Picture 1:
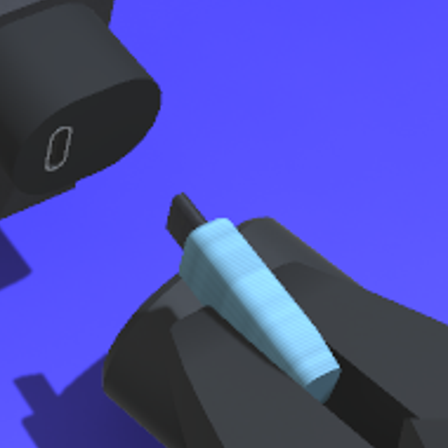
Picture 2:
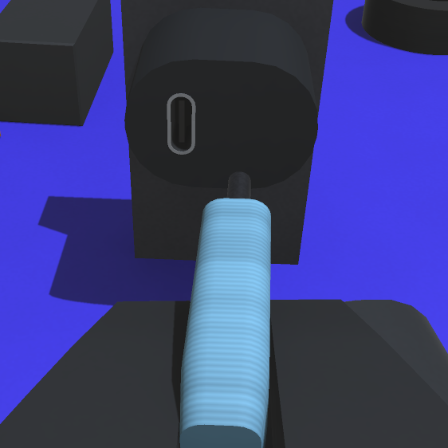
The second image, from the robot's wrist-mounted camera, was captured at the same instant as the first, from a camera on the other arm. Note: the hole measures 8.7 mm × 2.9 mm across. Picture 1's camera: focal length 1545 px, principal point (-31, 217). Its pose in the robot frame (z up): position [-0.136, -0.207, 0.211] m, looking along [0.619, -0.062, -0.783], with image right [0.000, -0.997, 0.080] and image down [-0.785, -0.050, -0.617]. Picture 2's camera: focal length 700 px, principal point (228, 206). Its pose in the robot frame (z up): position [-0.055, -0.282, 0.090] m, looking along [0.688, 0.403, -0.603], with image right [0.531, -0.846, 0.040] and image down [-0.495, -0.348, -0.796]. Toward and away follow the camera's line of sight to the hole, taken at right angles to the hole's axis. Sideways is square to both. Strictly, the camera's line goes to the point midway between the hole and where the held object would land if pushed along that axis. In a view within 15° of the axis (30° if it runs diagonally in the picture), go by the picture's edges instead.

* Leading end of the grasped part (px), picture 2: (239, 200)
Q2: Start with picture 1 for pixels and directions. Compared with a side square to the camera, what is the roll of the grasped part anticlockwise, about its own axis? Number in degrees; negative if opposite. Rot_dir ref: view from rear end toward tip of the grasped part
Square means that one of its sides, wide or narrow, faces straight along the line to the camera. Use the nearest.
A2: -29
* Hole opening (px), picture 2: (181, 124)
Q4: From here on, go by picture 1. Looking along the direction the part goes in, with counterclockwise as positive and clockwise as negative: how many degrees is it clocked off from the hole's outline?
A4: 3°
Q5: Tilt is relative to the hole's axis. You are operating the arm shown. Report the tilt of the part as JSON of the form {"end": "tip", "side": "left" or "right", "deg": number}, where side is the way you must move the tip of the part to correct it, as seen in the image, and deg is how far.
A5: {"end": "tip", "side": "left", "deg": 2}
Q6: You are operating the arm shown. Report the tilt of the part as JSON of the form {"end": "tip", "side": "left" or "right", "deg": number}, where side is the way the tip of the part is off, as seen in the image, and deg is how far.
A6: {"end": "tip", "side": "right", "deg": 2}
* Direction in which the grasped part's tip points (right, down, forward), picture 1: [-0.48, -0.71, 0.51]
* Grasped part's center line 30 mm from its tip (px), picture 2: (224, 420)
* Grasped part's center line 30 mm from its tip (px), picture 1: (298, 369)
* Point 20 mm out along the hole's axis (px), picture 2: (168, 214)
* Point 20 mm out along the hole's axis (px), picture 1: (135, 244)
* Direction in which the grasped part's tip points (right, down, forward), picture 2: [0.05, -0.60, 0.80]
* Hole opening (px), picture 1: (58, 148)
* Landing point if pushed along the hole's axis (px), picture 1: (103, 125)
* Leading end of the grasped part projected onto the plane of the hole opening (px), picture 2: (240, 120)
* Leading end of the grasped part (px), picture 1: (174, 210)
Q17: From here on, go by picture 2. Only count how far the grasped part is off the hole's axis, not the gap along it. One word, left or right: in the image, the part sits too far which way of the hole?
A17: right
